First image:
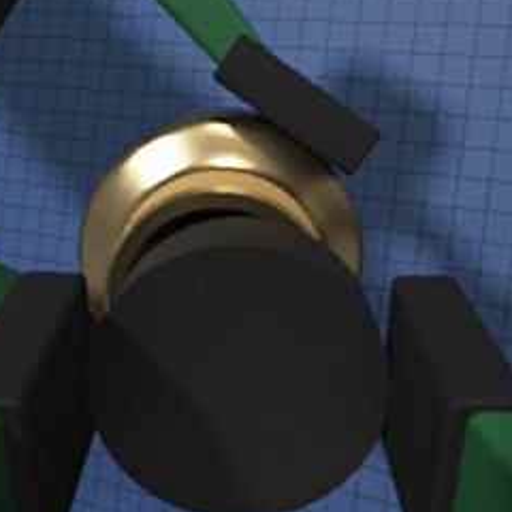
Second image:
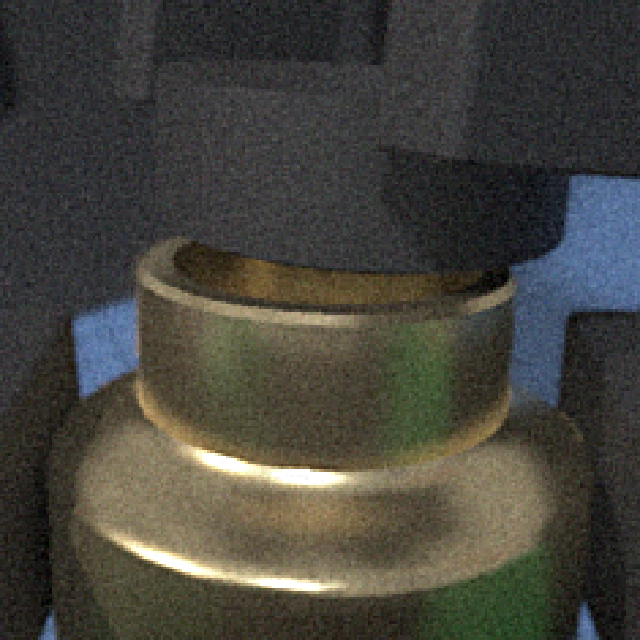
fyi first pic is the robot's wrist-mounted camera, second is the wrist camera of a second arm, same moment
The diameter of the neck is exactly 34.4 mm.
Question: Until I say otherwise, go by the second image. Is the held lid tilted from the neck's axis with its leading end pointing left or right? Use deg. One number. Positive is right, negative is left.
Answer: -2
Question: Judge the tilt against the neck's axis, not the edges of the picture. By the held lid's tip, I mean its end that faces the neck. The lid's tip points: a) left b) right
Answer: a
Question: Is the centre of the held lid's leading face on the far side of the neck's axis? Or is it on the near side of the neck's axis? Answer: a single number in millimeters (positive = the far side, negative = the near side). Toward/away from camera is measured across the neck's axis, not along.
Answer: 6.7
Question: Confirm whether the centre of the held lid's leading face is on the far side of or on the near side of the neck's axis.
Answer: Far side
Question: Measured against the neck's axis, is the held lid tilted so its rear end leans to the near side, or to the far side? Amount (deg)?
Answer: Near side, 2°
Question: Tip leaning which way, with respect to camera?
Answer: Away from the camera.
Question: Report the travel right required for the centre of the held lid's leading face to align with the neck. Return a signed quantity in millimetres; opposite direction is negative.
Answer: -2.8
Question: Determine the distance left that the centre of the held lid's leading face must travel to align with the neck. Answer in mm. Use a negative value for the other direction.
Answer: 2.8
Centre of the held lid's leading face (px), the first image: (243, 344)
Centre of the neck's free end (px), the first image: (218, 298)
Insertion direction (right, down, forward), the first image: [-0.04, -0.25, 0.97]
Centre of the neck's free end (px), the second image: (327, 258)
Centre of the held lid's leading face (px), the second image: (358, 214)
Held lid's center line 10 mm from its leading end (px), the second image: (365, 113)
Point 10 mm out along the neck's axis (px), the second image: (331, 149)
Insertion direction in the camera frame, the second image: [-0.03, 0.98, 0.20]
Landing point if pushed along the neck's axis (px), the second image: (357, 242)
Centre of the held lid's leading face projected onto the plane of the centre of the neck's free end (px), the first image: (243, 336)
